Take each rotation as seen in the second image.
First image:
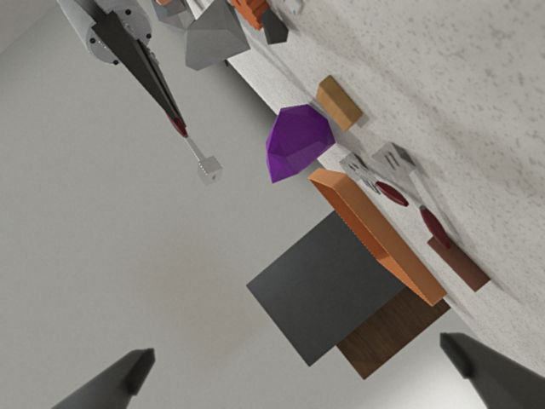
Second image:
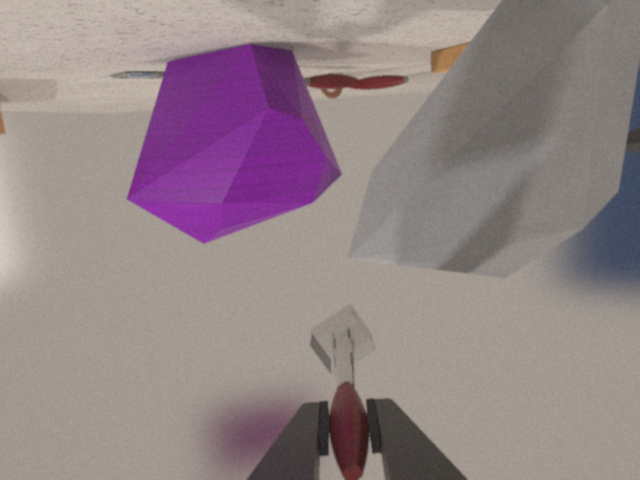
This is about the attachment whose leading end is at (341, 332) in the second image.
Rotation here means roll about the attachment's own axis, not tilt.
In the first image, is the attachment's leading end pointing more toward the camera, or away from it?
toward
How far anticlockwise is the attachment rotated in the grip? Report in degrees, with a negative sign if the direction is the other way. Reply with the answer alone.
31
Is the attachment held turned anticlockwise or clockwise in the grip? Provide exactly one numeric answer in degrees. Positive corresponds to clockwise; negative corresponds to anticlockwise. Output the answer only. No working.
-31
